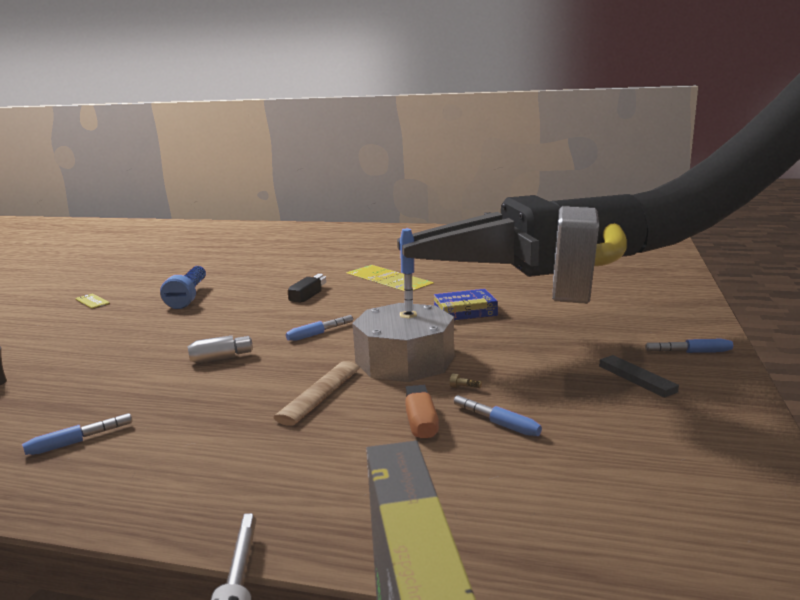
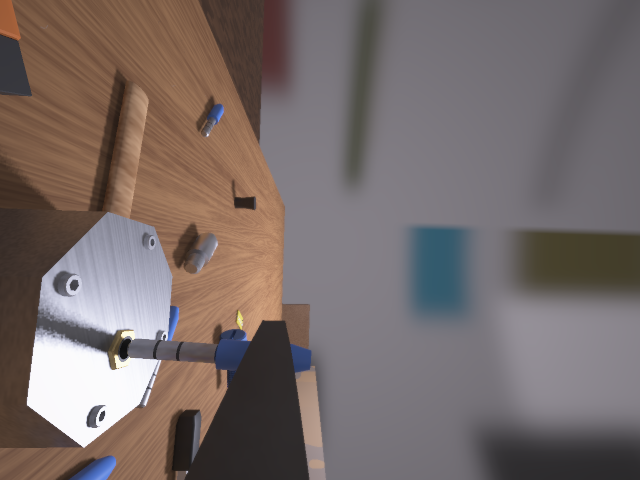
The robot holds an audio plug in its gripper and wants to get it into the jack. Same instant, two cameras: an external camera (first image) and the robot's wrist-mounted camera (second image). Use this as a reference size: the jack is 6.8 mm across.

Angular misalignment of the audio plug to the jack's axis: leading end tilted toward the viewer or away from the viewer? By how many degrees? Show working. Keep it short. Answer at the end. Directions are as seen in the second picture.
If it were straight, the audio plug would be seen about 62° from end-on
It's seen about 63° from end-on
Its tail end leans 63 - 62 = 1° away from the viewer, so its leading end points toward the viewer
Answer: Toward, 1 degree
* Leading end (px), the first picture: x=409, y=311
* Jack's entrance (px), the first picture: x=408, y=313
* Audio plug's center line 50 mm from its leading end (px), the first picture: x=407, y=245
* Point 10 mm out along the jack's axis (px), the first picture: x=407, y=300
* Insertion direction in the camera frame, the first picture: [0.04, 0.94, 0.34]
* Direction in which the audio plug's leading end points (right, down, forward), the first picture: [0.03, 0.96, 0.28]
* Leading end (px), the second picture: x=130, y=347
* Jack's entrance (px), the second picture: x=125, y=348
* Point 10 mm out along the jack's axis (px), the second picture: x=155, y=349
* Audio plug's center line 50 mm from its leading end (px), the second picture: x=277, y=357
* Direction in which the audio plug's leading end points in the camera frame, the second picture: [-0.99, -0.09, -0.05]
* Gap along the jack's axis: 2.2 mm
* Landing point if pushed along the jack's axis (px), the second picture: x=124, y=347
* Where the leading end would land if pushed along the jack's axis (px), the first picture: x=409, y=313
